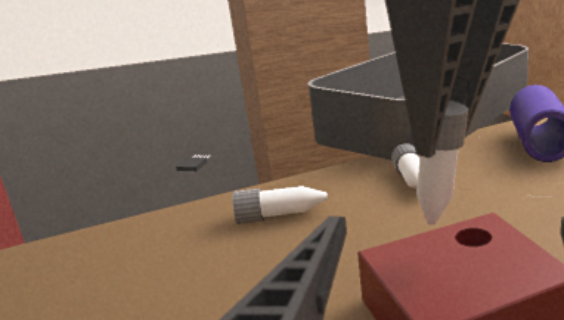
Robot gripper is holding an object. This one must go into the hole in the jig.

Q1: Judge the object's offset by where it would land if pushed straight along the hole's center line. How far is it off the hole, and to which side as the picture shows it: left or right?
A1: 17.3 mm to the left
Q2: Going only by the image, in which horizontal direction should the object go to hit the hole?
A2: Rightward
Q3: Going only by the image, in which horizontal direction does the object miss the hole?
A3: Leftward
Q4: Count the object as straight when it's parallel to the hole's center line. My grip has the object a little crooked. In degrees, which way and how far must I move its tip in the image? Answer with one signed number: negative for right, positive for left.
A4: -7°
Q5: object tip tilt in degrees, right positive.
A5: -7
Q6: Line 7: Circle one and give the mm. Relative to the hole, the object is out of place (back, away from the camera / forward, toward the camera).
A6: Forward, toward the camera, 11.9 mm
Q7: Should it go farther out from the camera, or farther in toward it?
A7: Farther out from the camera, 11.9 mm.
